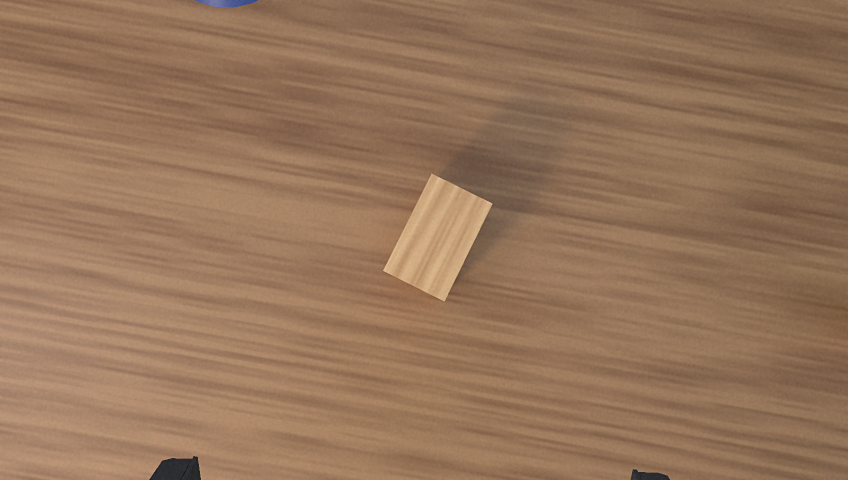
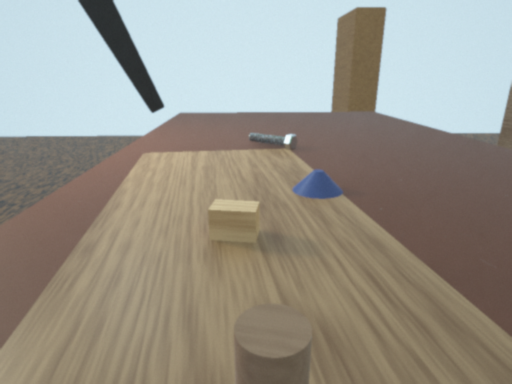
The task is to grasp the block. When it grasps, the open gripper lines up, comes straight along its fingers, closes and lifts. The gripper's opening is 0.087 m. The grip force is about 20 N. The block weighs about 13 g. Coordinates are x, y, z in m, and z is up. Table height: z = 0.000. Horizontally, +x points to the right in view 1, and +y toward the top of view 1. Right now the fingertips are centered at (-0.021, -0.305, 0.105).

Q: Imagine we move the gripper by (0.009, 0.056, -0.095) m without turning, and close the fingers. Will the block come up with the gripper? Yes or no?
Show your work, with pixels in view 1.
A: Open fingertips: (324, 226) and (561, 233)
Their height above the table: 0.010 m
Way in: clear.
The fingers overlap it by 0.019 m from their tips.
Width at the pads: 0.031 m
Once gripped, the pads press on it head-on.
Weight: about 13 g
Center of mass: (437, 238)
The pads can hold that.
Answer: Yes

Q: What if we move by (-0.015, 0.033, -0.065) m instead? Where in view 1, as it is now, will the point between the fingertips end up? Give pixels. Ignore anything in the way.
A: (368, 298)
